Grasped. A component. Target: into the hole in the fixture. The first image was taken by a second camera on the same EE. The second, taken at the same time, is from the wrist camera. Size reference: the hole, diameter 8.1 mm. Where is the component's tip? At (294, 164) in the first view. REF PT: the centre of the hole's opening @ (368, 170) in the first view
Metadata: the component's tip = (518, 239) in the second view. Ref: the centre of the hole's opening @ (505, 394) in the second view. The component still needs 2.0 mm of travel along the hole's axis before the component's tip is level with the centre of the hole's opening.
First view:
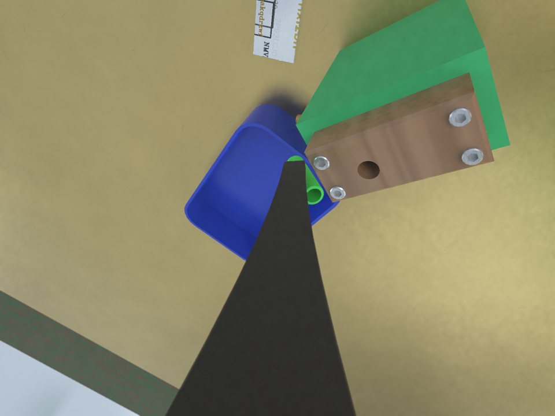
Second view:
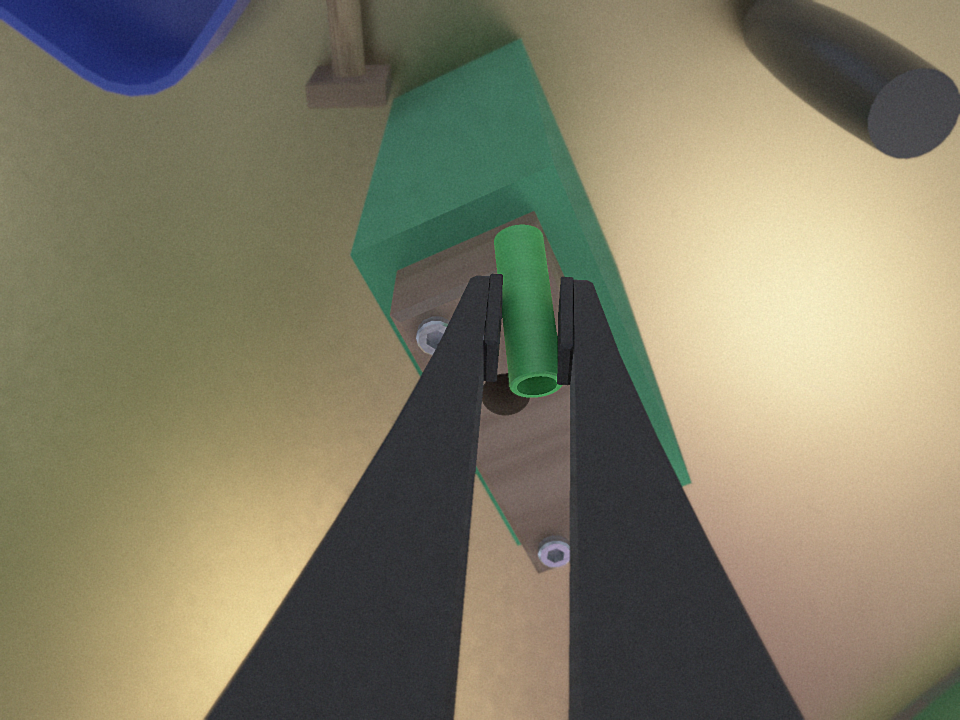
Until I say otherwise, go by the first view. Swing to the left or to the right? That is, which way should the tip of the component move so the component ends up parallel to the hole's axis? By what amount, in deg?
right, 28°
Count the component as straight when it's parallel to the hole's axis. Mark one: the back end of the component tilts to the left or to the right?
right
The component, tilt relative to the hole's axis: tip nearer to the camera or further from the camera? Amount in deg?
further, 15°
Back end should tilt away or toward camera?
away
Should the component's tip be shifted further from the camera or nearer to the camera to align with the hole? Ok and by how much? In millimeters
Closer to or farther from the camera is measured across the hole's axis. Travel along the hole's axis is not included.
nearer, 7.0 mm
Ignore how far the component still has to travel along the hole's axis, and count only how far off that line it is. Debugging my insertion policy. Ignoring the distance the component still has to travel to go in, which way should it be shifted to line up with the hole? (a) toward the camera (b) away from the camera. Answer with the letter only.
a
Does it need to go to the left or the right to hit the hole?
right
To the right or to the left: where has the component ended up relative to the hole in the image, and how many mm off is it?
To the left, 27.0 mm
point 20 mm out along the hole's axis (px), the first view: (361, 203)
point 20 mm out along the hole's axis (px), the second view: (510, 467)
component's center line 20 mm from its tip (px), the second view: (533, 358)
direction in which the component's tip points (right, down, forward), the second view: [-0.08, -0.87, 0.49]
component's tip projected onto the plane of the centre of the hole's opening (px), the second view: (517, 234)
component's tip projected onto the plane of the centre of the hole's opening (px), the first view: (296, 161)
